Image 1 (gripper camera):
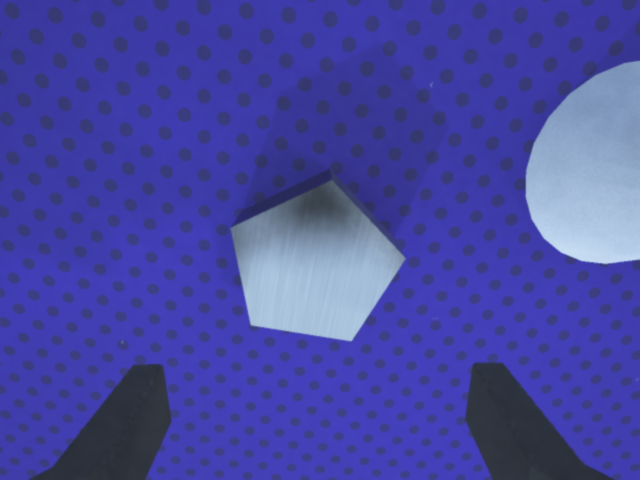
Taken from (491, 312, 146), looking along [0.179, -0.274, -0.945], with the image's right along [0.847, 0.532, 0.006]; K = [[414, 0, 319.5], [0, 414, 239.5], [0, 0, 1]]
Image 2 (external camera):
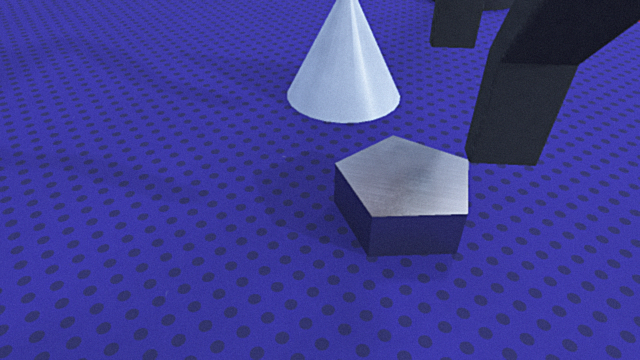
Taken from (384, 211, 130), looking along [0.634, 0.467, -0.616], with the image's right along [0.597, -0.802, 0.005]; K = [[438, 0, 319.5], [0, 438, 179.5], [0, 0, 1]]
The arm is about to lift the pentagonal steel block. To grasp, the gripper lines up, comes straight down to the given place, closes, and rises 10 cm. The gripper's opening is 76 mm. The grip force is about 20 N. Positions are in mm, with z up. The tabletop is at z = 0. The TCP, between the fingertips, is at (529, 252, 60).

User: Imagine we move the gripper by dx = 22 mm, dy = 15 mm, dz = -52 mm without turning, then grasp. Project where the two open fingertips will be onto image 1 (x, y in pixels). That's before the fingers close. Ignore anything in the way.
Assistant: (287, 297) and (492, 296)

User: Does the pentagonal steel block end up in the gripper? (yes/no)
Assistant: no

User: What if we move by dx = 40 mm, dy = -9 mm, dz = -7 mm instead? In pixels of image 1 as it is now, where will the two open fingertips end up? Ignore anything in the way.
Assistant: (287, 459) and (546, 457)

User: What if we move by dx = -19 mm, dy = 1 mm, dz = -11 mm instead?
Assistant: (117, 332) and (401, 331)
